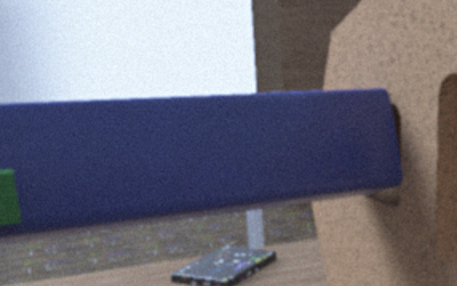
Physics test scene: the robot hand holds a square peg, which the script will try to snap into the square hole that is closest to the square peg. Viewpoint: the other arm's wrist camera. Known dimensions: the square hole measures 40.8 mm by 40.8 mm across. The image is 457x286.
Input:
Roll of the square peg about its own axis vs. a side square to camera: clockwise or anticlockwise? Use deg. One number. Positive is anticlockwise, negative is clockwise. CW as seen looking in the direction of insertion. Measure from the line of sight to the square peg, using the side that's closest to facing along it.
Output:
8
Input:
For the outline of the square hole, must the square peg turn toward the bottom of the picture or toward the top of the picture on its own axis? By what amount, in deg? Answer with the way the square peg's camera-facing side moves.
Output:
18° down
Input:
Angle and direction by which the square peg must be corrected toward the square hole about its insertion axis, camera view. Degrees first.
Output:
18° clockwise
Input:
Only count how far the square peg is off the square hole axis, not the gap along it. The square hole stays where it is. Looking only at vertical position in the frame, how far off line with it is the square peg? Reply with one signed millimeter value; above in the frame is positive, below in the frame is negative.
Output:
+3 mm
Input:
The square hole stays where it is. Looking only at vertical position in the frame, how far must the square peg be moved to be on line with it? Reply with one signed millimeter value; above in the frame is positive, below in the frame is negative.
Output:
-3 mm
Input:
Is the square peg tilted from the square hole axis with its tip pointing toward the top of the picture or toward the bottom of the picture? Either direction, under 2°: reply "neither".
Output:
neither
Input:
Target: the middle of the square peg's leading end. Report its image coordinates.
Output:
(372, 144)
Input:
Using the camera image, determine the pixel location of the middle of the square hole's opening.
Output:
(374, 151)
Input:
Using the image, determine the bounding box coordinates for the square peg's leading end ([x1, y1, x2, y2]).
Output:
[345, 84, 404, 196]
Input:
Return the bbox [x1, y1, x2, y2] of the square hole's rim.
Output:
[351, 98, 400, 209]
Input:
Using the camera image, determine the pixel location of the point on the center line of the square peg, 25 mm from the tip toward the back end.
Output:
(318, 149)
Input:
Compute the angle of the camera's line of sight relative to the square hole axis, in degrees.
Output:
61
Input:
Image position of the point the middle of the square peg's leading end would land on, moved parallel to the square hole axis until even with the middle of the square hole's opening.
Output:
(374, 144)
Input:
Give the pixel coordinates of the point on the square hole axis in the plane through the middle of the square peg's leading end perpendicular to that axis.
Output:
(372, 151)
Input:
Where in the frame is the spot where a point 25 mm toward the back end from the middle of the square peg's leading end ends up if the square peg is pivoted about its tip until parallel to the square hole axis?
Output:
(318, 149)
